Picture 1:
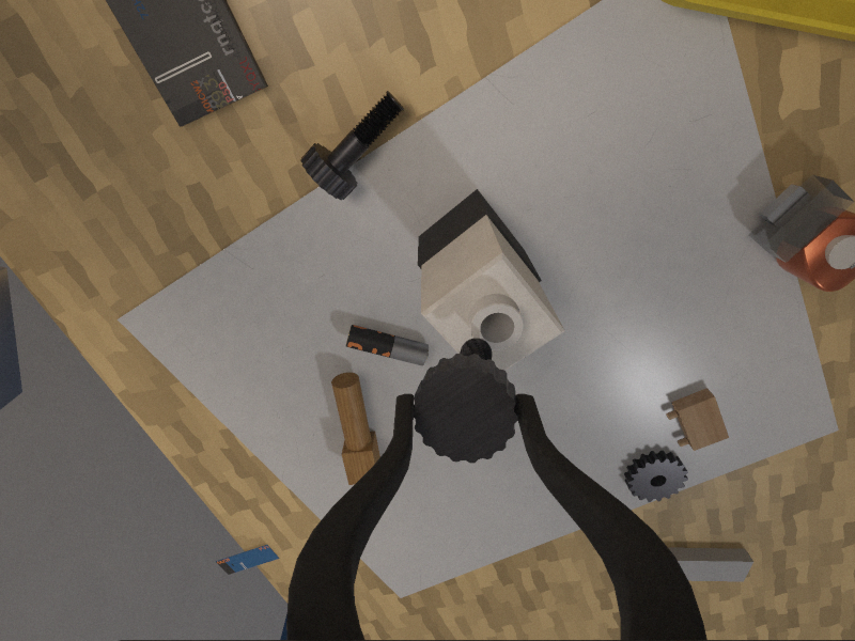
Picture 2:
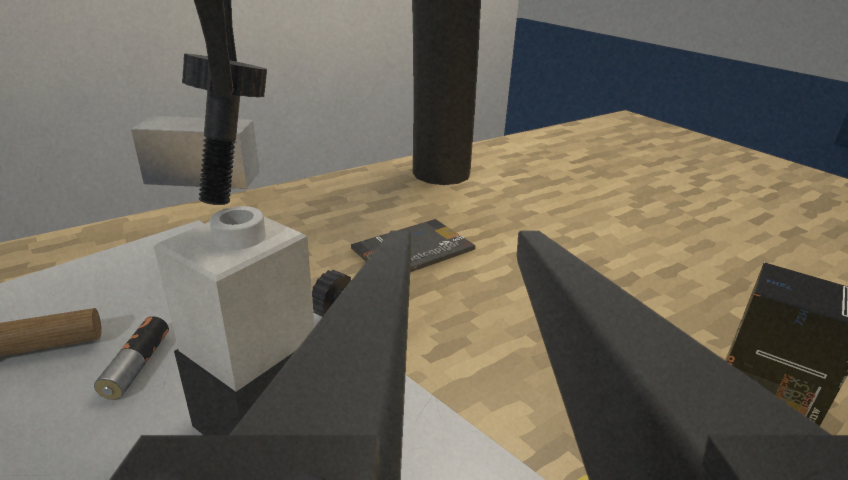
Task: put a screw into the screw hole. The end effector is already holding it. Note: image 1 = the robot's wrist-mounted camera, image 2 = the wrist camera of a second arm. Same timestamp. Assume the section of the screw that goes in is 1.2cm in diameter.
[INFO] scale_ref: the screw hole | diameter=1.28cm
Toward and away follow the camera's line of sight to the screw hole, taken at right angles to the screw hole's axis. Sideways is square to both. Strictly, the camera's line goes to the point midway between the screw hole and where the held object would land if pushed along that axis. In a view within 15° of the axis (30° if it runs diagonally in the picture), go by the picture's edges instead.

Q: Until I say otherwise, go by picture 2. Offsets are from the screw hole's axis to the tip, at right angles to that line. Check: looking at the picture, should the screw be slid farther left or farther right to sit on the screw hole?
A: Farther right

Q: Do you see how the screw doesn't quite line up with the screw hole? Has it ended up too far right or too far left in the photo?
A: It's ended up too far left.

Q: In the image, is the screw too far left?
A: Yes

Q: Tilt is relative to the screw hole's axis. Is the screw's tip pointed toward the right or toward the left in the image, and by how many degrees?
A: Toward the left, 13.2°

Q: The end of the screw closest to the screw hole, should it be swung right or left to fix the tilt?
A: It should be swung right.

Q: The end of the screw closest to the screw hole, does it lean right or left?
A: It leans left.

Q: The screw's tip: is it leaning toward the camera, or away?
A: toward

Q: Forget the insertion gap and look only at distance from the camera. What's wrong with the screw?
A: Too far from the camera.

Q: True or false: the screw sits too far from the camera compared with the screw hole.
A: True
